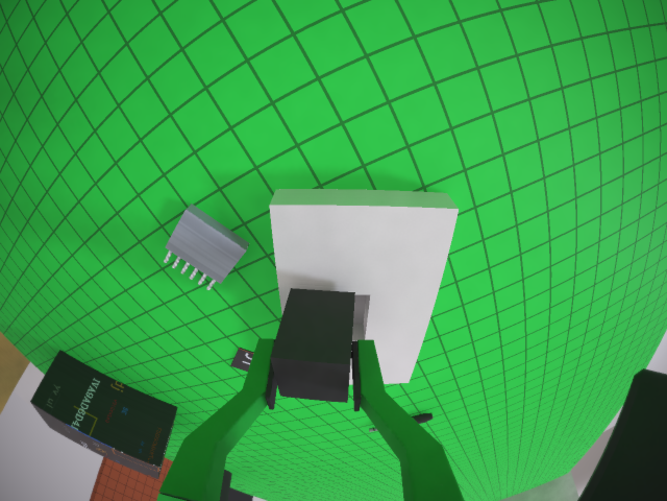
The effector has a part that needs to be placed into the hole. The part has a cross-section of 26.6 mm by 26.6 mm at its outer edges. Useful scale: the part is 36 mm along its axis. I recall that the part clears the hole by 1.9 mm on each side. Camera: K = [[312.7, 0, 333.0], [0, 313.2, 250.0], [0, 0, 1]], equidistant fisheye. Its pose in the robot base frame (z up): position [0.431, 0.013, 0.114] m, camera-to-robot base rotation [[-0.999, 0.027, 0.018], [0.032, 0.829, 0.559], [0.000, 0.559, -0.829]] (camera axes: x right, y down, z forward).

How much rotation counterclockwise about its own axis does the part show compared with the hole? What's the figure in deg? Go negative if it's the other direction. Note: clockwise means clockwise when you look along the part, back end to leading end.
1

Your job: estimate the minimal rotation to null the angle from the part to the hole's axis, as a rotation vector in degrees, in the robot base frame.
[0, -5, 0]

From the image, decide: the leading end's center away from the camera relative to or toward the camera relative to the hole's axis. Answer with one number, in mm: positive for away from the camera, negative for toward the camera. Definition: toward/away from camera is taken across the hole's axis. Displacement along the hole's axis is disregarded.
-6.8

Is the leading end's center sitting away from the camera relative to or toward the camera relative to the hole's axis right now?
Toward

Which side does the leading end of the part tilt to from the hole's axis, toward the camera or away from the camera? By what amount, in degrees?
0°

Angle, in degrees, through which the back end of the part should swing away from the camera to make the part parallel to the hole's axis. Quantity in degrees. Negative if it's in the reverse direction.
0

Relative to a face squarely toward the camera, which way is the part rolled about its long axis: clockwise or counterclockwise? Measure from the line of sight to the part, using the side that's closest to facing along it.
Counterclockwise

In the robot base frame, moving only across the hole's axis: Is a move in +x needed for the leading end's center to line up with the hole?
No

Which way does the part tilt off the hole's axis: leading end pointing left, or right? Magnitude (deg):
5° right

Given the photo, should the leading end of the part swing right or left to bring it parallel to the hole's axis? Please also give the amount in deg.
5° left

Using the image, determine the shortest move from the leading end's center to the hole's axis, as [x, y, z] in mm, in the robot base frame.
[-4.7, 7.1, 0.0]

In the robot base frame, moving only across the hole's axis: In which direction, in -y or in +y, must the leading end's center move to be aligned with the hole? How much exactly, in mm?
7.1 mm +y
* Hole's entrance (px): (334, 319)
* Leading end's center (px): (323, 313)
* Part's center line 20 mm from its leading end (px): (317, 349)
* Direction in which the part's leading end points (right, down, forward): [0.09, -0.56, 0.82]
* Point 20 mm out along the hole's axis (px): (334, 353)
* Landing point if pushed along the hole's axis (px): (323, 308)
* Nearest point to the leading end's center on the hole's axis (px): (334, 324)
